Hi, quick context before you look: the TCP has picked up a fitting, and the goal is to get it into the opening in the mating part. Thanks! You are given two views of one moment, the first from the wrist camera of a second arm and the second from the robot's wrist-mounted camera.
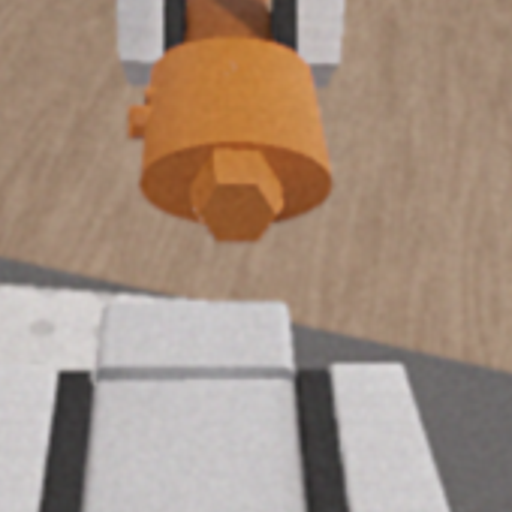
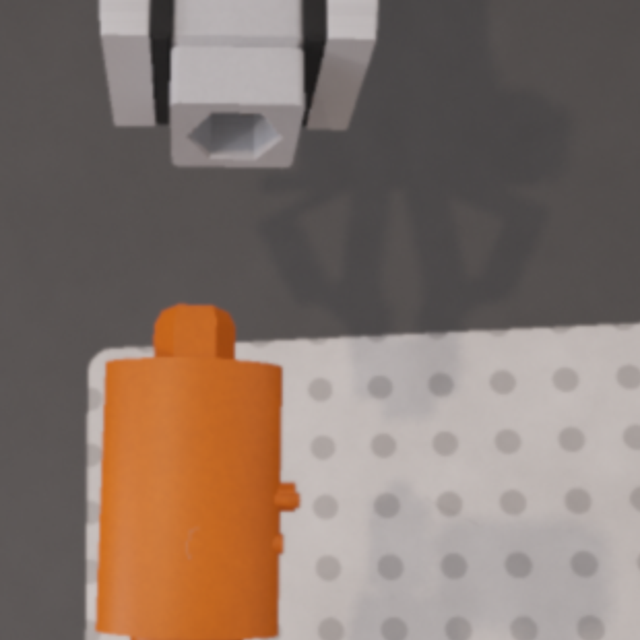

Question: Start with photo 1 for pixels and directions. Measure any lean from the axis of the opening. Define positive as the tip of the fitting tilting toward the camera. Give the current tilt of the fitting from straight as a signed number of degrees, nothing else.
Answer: 7
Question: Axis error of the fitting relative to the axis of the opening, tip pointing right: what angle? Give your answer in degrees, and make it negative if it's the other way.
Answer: 0
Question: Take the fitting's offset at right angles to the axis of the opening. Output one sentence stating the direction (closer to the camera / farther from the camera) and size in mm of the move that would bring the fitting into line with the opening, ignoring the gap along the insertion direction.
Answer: Move it 0.6 mm closer to the camera.
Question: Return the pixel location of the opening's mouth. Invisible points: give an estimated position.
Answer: (194, 366)
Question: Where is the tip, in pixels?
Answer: (237, 213)
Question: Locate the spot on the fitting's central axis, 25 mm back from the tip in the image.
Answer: (232, 104)
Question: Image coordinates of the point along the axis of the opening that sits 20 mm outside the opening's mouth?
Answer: (194, 214)
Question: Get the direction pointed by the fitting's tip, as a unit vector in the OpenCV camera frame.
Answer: [0.01, 0.34, -0.94]
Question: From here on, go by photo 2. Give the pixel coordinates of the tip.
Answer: (195, 312)
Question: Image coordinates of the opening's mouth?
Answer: (234, 137)
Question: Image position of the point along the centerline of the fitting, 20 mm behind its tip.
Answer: (190, 498)
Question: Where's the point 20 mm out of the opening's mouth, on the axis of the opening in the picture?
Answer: (232, 304)
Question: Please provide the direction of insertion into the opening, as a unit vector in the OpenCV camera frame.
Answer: [0.02, -0.98, 0.22]
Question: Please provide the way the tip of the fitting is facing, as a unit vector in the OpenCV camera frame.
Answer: [0.03, -0.99, 0.10]
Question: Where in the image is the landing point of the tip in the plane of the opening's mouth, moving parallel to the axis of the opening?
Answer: (198, 139)
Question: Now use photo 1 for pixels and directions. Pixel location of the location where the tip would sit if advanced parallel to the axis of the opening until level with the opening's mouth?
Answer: (245, 371)
